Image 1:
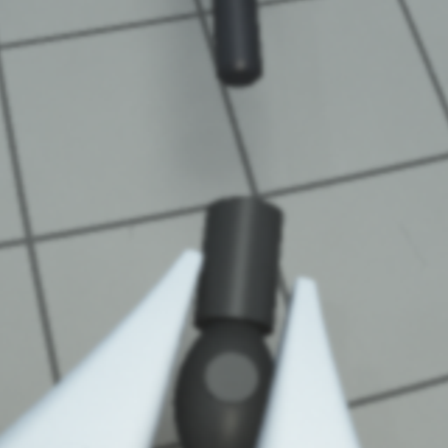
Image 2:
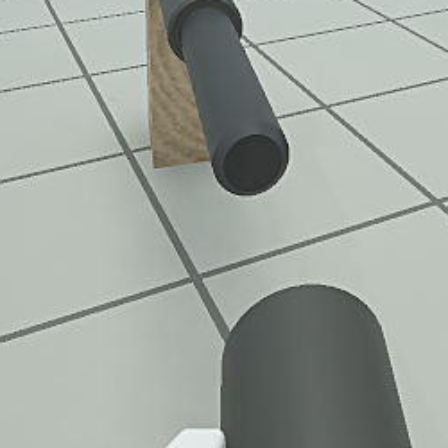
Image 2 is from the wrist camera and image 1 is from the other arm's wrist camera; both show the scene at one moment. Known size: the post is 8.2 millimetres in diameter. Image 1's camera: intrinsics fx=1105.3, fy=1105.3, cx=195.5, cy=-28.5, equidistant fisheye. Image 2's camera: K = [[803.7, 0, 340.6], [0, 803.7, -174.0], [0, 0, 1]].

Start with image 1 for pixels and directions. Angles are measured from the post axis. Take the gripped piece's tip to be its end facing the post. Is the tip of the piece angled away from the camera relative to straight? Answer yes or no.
no
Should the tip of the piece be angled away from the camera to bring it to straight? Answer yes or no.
yes
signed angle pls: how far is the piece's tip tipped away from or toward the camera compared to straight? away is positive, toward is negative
-2°
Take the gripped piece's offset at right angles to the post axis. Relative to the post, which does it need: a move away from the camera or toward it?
toward
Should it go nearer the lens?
Yes
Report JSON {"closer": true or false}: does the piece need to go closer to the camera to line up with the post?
{"closer": true}
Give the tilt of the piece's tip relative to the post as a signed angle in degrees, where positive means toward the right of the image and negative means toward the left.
+9°
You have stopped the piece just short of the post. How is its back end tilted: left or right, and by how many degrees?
Left, 9°
